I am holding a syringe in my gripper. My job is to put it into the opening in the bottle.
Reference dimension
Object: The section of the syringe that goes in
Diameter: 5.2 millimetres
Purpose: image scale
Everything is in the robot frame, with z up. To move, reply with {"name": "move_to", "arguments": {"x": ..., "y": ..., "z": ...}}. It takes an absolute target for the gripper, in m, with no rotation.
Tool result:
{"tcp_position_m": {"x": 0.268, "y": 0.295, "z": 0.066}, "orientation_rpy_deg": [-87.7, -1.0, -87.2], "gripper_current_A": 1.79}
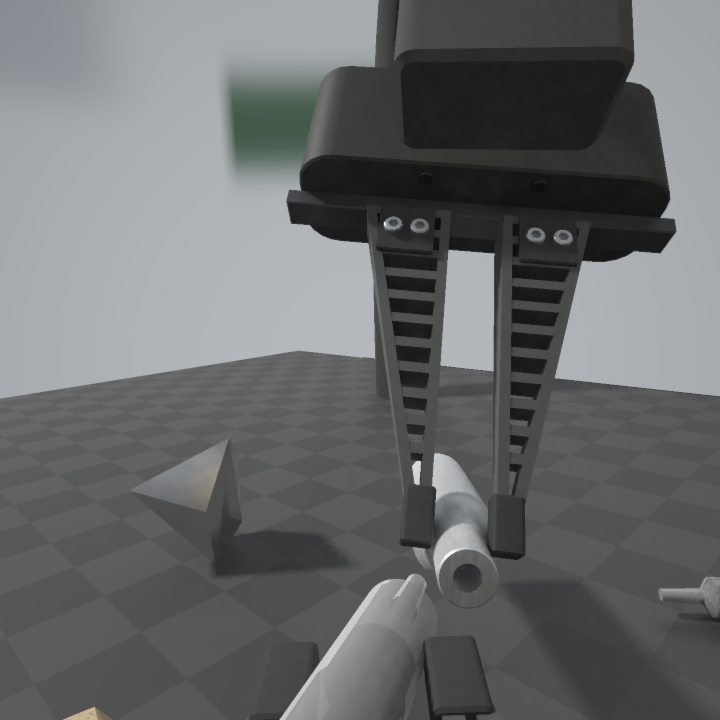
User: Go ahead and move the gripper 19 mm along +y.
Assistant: {"name": "move_to", "arguments": {"x": 0.268, "y": 0.314, "z": 0.066}}
